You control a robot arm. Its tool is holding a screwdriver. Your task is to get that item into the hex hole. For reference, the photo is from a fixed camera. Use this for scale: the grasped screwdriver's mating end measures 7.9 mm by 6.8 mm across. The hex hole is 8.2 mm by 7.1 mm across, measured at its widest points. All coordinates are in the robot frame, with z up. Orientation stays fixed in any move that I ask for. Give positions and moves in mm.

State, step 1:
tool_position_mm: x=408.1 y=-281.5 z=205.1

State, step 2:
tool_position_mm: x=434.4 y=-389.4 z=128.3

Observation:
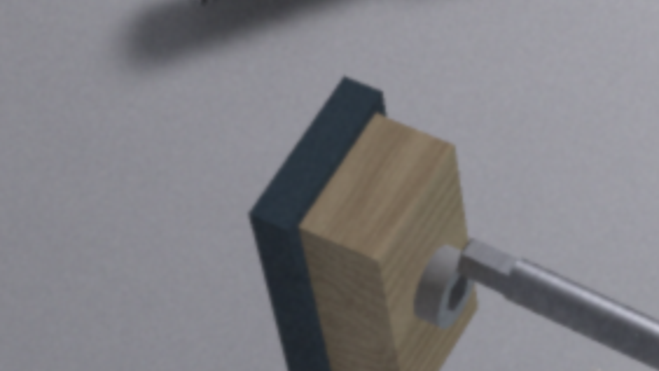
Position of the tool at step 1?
x=408.1 y=-281.5 z=205.1
